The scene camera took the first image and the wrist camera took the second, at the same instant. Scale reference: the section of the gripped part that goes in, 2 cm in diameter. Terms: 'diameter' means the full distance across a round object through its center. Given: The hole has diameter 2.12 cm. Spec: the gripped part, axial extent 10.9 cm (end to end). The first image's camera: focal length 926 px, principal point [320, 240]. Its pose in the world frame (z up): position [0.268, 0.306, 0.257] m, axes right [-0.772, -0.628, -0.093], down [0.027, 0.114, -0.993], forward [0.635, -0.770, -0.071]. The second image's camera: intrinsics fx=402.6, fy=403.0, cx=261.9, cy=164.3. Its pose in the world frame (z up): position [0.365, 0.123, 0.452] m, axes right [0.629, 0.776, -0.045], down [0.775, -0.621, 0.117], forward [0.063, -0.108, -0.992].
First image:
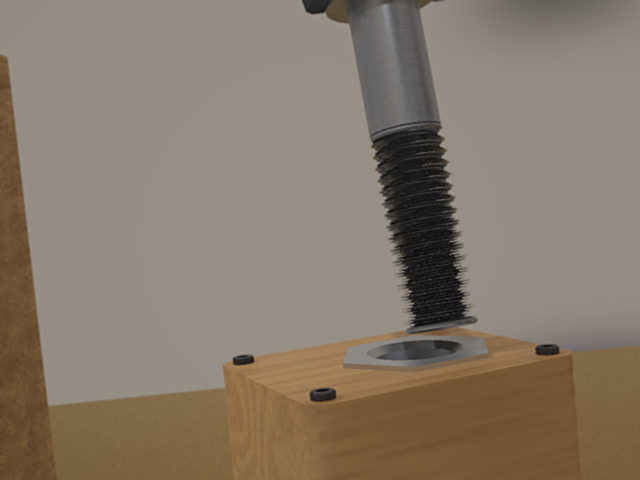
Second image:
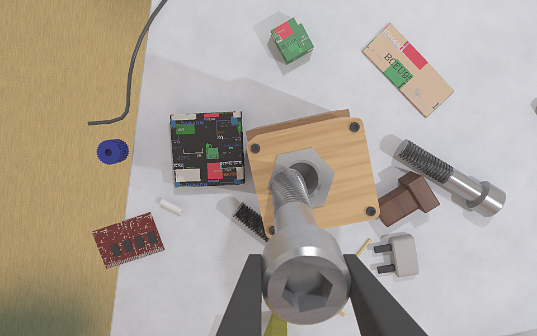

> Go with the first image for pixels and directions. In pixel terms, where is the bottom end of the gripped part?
[441, 328]
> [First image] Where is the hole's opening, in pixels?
[414, 349]
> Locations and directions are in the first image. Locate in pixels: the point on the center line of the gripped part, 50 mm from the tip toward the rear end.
[407, 143]
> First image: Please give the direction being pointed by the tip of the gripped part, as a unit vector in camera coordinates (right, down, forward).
[0.17, 0.98, -0.09]
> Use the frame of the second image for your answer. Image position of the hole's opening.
[301, 180]
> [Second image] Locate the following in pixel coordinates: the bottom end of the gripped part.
[287, 183]
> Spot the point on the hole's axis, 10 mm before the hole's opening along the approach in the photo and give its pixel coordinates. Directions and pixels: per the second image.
[302, 182]
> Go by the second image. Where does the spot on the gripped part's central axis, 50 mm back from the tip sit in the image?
[294, 218]
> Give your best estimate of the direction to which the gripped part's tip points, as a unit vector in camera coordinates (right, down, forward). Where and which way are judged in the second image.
[0.00, -0.29, 0.96]
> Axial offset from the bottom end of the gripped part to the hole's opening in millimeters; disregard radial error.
4 mm
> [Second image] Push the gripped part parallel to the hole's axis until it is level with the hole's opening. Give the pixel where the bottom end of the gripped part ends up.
[287, 182]
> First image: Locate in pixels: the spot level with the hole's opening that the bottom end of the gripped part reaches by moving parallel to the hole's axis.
[443, 344]
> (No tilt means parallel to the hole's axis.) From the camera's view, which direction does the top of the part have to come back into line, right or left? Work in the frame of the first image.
Right
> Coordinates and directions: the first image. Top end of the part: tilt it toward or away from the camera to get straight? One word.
toward
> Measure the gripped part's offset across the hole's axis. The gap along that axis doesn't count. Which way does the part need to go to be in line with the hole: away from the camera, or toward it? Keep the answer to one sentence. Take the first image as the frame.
It needs to go toward the camera.
